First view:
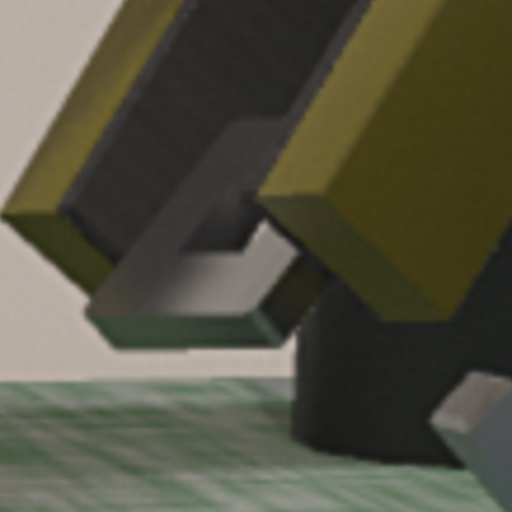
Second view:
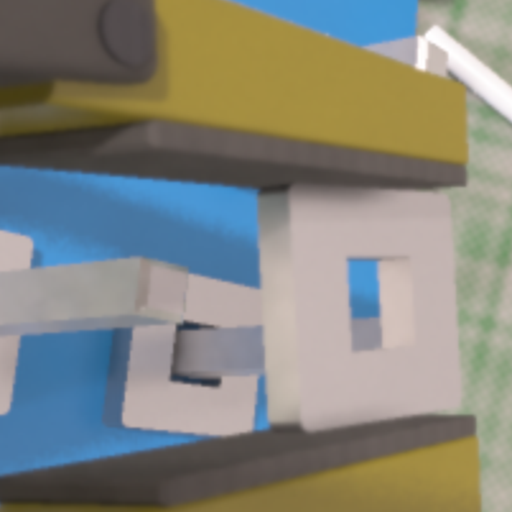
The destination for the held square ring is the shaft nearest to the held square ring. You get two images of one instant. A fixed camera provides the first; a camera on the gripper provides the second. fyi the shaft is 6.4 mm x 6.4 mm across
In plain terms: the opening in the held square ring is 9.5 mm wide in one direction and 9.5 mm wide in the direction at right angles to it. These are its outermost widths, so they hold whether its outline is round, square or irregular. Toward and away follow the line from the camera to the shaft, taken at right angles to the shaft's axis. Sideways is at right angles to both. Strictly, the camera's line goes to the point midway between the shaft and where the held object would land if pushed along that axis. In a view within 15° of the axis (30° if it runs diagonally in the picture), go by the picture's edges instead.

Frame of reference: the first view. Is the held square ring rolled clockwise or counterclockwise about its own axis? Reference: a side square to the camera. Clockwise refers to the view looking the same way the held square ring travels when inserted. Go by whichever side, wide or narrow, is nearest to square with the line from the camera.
Counterclockwise
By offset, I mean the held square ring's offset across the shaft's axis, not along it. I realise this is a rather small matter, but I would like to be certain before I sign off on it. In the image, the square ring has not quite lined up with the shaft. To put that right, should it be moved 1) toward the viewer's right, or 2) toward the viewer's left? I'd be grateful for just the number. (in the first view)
1
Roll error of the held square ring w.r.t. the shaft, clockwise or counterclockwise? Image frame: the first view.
Counterclockwise
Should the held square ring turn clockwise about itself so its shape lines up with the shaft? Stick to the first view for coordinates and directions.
Yes
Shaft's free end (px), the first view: (467, 396)
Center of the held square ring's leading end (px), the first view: (272, 251)
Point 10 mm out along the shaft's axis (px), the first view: (403, 316)
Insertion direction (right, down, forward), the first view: [0.53, 0.68, 0.52]
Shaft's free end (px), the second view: (167, 290)
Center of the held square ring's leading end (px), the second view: (348, 305)
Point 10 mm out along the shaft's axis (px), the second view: (232, 284)
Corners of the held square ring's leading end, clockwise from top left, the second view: (253, 186), (418, 197), (430, 407), (266, 433)
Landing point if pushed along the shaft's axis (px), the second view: (199, 316)
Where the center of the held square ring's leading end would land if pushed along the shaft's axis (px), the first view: (419, 430)
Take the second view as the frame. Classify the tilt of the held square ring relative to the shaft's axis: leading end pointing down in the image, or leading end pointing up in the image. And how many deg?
0°
